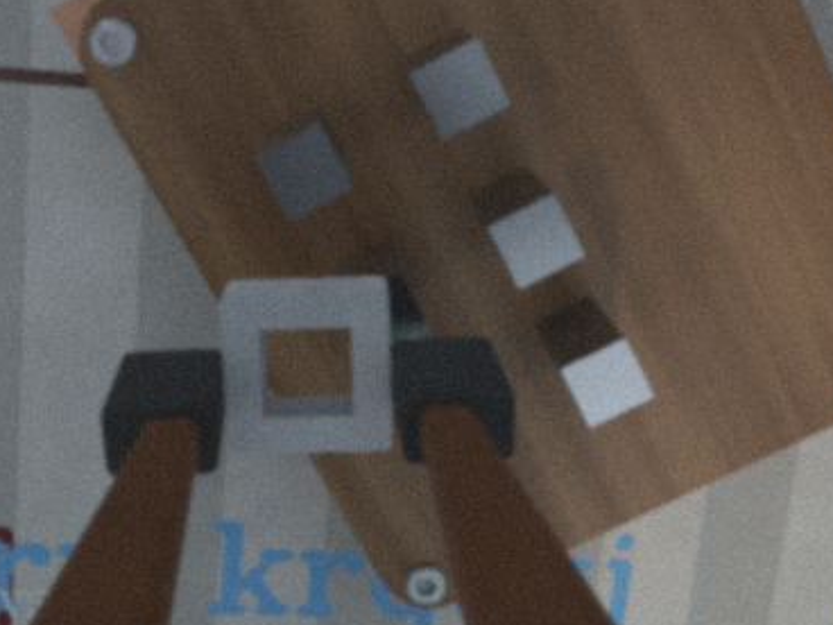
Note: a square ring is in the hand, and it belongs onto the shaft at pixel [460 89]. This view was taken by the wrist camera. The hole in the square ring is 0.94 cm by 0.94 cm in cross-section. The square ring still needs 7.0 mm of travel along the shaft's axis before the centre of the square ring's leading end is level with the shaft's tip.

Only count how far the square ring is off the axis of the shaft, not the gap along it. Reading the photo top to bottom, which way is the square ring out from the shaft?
Toward the bottom
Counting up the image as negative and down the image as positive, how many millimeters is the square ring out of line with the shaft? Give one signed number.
+28 mm
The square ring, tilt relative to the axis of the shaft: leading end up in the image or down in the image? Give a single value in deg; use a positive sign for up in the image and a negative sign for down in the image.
-4
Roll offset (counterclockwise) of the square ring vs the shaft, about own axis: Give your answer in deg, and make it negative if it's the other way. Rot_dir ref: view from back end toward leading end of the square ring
-26
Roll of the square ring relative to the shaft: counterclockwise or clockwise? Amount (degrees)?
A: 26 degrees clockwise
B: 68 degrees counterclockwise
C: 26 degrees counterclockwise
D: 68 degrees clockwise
A
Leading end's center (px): (309, 355)
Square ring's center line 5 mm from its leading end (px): (307, 367)
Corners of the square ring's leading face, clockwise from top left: (227, 280), (386, 275), (390, 428), (235, 431)
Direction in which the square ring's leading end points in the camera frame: [0.04, -0.20, 0.98]
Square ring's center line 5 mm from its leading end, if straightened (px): (309, 371)
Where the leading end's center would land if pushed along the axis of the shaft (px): (310, 334)
